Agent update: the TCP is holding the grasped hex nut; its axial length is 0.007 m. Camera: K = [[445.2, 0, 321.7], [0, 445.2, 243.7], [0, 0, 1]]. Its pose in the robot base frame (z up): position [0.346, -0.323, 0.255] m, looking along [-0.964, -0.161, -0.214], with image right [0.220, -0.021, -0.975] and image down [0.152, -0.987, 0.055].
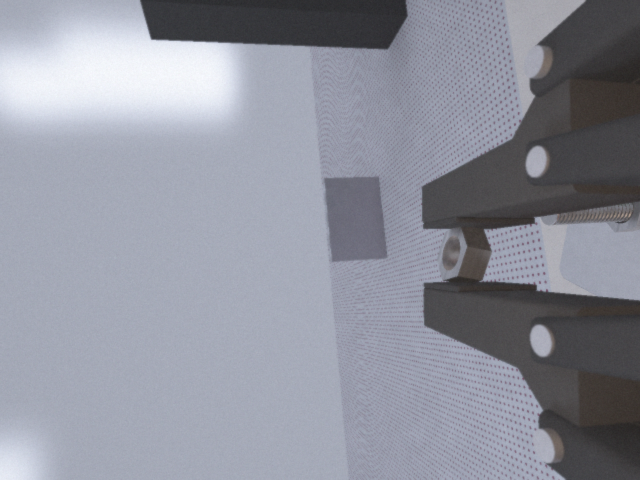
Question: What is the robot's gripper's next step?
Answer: Tilt the grasped hex nut's tail end 13° toward the bottom of the picture, pivoting on its leading end. Move the grasped hex nut 11.1 mm toward the top of the picture and 9.5 mm to the far side. Then slide it straight on.

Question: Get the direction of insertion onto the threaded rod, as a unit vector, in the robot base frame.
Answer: [0.00, 0.00, -1.00]

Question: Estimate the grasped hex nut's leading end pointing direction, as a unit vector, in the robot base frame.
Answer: [0.05, -0.23, -0.97]

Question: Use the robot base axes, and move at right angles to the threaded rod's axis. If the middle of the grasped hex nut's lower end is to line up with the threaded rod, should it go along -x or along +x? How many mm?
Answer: -x, 11.2 mm

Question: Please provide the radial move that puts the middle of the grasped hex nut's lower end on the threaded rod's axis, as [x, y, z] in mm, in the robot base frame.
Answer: [-11.2, 9.4, 0.0]

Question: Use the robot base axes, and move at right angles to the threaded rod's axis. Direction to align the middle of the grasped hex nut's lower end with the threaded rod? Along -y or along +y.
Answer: +y
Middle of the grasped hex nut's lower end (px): [475, 257]
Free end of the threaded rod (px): [548, 212]
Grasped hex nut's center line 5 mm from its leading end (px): [457, 254]
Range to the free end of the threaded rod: 14.3 cm
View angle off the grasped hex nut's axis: 60°
